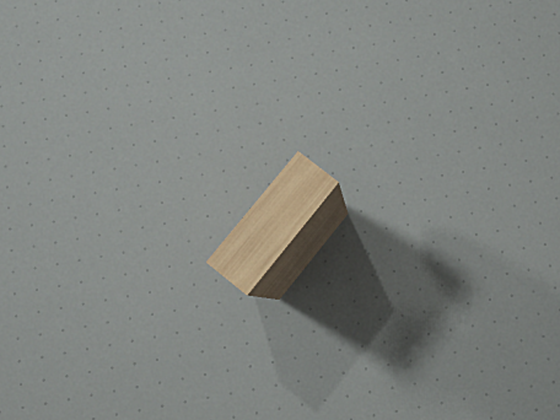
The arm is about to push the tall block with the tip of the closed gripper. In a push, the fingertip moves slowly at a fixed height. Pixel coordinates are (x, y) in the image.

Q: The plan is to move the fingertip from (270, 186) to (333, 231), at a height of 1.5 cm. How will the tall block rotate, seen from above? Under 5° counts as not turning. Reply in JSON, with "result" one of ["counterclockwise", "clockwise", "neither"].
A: {"result": "clockwise"}
